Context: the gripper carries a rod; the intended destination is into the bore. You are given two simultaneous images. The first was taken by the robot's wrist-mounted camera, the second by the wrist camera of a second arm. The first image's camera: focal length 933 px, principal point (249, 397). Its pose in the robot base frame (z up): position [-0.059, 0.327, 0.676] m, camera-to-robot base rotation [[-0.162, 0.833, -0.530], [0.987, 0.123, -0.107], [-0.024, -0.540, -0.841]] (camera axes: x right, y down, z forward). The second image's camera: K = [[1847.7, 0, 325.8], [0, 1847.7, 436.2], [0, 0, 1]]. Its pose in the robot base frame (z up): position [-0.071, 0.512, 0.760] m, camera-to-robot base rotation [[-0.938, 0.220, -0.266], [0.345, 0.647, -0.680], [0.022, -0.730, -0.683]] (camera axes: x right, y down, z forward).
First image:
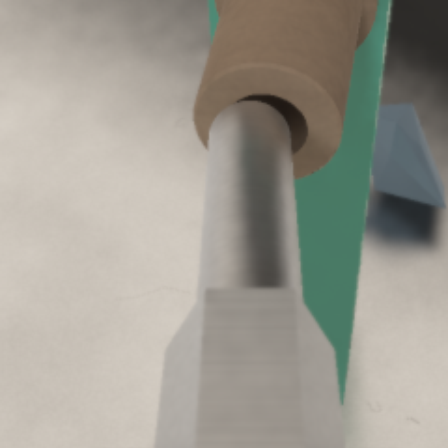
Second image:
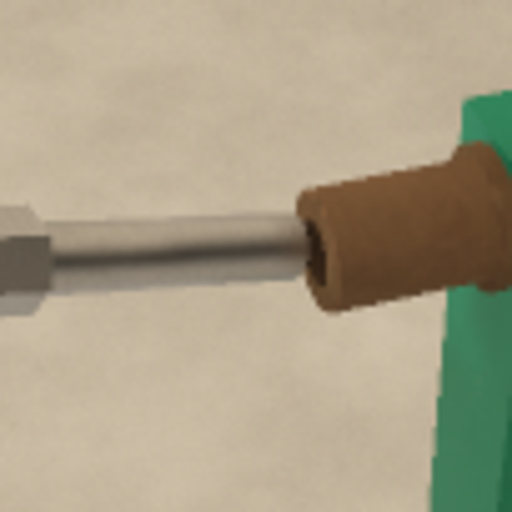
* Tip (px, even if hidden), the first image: (249, 136)
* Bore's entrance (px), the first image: (266, 128)
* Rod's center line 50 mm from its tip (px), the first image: (249, 411)
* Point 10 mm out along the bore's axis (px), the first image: (253, 186)
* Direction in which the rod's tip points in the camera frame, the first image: [0.00, -0.65, 0.76]
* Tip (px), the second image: (296, 246)
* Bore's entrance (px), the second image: (315, 252)
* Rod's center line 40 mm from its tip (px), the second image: (43, 259)
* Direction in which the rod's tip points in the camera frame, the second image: [0.82, -0.10, 0.56]
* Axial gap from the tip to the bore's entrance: 2.3 mm
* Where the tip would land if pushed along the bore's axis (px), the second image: (311, 242)
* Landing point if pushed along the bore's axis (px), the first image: (252, 123)
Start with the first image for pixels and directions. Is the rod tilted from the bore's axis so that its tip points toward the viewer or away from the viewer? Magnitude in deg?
Away, 18.4°
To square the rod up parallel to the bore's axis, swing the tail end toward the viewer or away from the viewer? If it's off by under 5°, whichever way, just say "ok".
Away
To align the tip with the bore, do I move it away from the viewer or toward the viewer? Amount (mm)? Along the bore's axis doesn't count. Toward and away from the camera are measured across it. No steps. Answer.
Away, 0.2 mm
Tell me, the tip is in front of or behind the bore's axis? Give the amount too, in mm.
In front, 0.2 mm
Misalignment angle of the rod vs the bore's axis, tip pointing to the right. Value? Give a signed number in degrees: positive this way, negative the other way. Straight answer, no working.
-6.0
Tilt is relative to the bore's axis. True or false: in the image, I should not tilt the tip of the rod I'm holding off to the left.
True
